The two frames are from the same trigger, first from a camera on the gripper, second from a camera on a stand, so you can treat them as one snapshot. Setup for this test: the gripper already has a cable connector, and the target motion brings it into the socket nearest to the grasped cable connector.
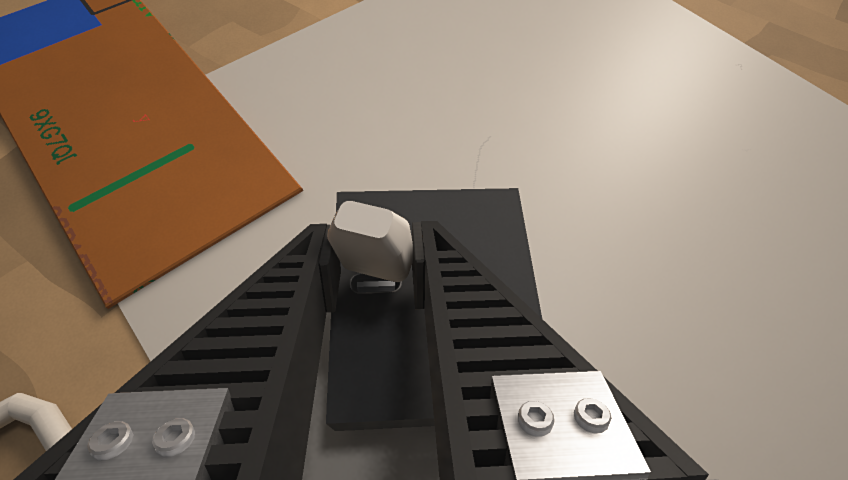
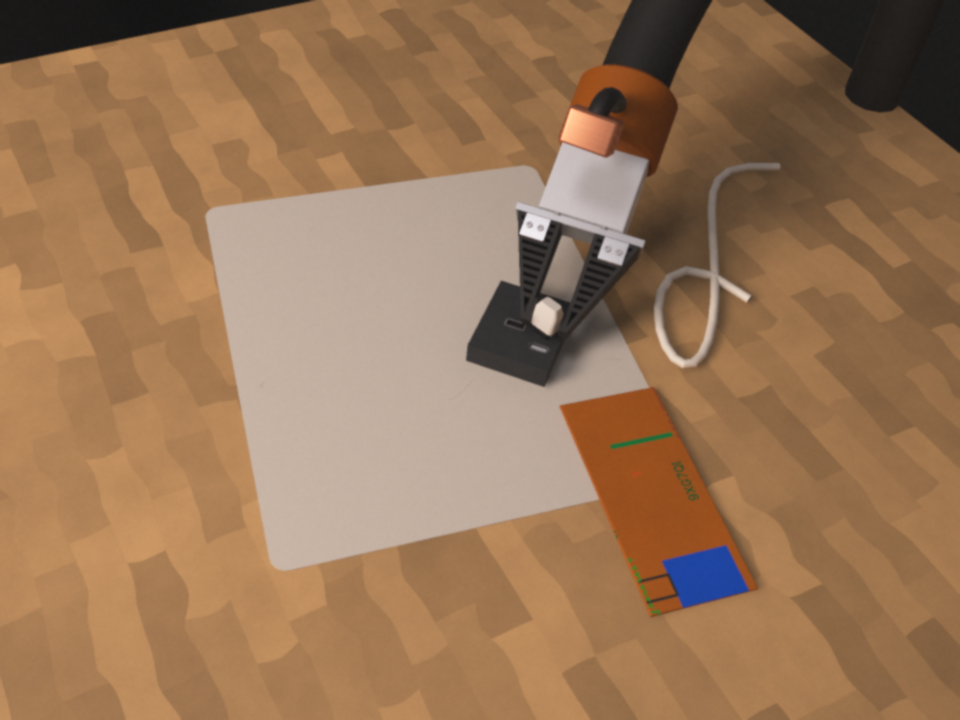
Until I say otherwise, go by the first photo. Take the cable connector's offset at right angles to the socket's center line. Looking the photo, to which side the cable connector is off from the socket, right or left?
Right
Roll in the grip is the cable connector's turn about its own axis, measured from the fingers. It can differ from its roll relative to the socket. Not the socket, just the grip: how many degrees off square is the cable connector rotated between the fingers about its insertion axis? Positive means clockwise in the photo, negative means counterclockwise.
19°
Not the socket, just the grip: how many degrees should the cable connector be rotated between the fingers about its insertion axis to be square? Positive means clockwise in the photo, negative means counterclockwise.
-19°
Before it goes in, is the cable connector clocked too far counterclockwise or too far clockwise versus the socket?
clockwise
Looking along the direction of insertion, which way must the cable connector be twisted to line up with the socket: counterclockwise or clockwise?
counterclockwise
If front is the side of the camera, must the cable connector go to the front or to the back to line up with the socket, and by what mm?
To the front, 2.6 mm.
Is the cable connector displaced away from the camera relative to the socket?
Yes
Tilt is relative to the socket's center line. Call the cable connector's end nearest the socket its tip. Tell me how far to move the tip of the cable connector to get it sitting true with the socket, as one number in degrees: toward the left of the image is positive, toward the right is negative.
6°
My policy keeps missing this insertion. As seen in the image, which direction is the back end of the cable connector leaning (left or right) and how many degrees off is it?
Left, 6 degrees
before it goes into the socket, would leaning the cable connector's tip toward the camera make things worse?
no
